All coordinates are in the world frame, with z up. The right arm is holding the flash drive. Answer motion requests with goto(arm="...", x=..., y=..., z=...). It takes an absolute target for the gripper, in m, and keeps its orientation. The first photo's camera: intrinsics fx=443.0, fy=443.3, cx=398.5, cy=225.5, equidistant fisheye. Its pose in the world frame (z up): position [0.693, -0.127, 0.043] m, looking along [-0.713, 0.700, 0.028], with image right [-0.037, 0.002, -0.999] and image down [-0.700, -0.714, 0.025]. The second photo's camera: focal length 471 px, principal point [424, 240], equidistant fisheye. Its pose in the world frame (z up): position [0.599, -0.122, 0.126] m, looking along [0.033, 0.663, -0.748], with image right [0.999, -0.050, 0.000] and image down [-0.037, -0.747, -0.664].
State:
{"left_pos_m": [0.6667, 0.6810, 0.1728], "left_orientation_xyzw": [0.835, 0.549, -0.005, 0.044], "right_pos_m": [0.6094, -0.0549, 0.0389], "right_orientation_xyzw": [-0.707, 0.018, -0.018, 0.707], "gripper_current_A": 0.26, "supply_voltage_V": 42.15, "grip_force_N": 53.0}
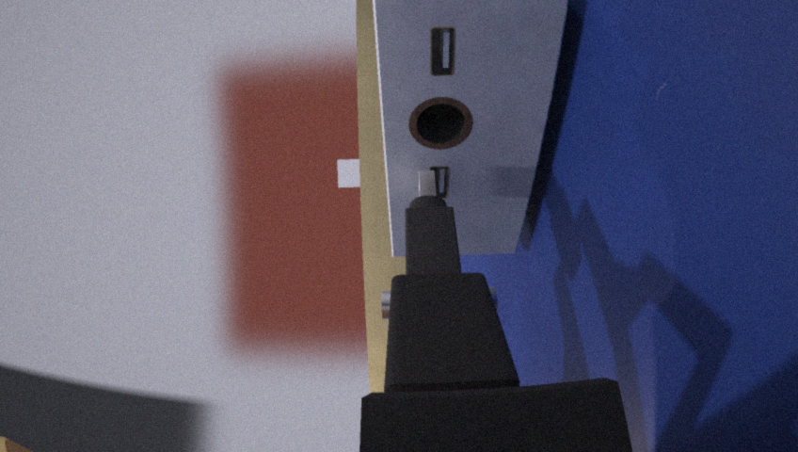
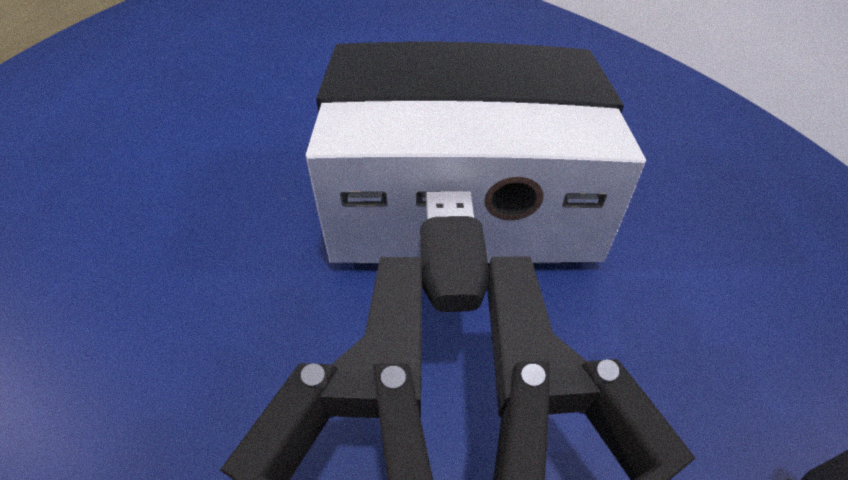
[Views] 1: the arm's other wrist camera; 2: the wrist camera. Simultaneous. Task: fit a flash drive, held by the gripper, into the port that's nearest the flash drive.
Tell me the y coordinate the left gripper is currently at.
0.6810
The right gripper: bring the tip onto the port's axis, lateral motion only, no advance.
goto(arm="right", x=0.6071, y=-0.0548, z=0.0349)
